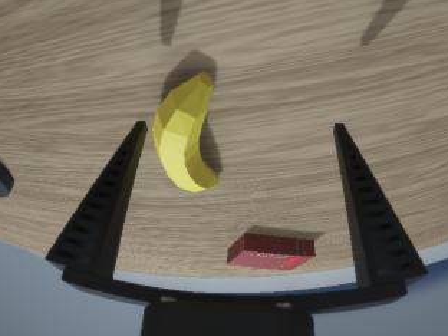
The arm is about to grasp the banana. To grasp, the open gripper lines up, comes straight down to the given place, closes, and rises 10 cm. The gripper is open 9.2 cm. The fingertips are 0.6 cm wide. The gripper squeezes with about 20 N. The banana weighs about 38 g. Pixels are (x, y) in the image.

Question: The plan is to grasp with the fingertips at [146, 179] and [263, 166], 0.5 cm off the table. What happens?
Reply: It's held firmly, and lifts cleanly.
